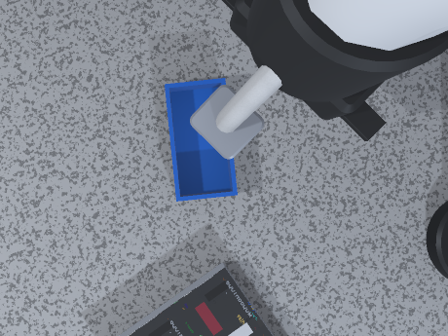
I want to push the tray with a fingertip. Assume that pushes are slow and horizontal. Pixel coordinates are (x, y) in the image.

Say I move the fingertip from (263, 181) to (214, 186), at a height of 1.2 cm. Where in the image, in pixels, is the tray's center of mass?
(200, 140)

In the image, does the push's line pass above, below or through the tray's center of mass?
Below it

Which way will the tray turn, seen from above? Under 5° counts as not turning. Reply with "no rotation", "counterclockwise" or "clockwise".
clockwise
